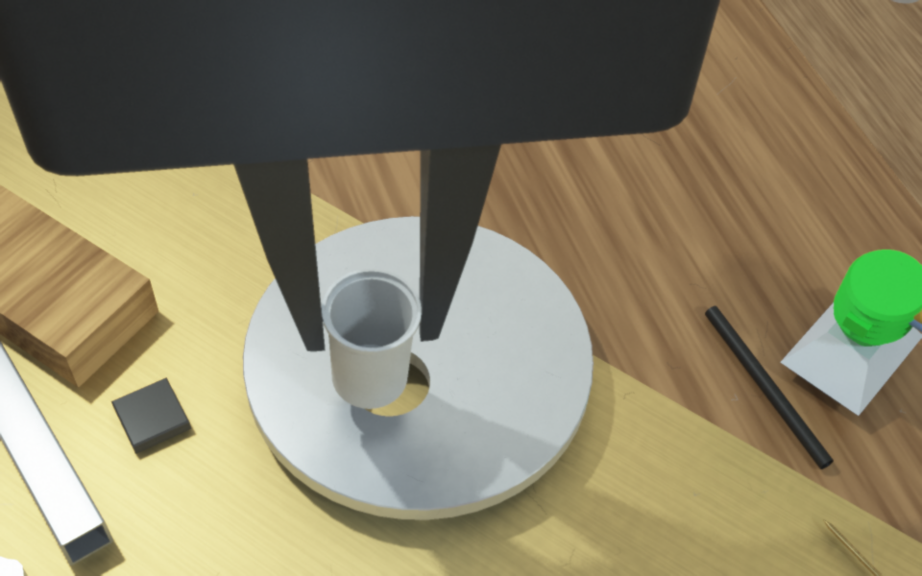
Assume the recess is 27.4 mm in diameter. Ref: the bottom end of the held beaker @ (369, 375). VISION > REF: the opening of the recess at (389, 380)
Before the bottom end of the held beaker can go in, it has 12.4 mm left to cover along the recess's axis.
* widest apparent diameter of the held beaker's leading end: 75 px
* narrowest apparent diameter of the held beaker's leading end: 65 px
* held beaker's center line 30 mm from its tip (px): (371, 325)
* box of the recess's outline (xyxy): [349, 347, 430, 416]
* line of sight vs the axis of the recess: 32.0°
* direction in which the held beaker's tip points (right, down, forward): [-0.08, 0.57, 0.82]
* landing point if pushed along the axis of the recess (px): (370, 395)
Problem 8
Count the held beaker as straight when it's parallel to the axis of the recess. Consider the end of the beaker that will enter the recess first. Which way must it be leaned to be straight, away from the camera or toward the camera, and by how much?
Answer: Toward the camera, 2.0°
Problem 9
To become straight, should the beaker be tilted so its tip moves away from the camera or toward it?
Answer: It should be tilted so its tip moves toward the camera.
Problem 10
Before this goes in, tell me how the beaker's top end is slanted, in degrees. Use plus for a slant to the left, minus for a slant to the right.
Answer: -2.0°
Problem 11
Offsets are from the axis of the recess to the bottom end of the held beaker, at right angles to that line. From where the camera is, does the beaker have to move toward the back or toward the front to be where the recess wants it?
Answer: back
